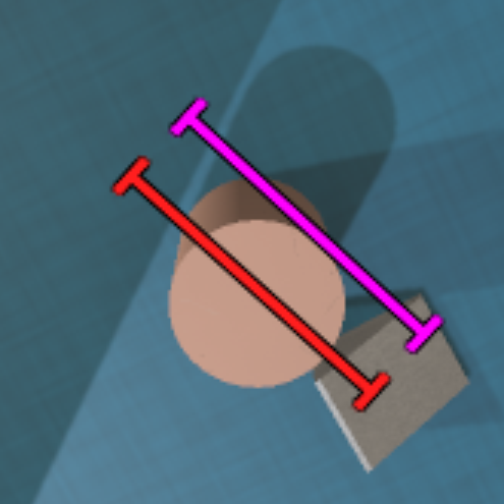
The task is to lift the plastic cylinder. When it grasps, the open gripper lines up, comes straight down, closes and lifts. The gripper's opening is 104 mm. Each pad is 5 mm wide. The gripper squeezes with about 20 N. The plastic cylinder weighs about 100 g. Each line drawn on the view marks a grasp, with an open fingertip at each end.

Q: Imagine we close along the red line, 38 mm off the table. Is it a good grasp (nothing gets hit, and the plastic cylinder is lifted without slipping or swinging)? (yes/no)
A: yes
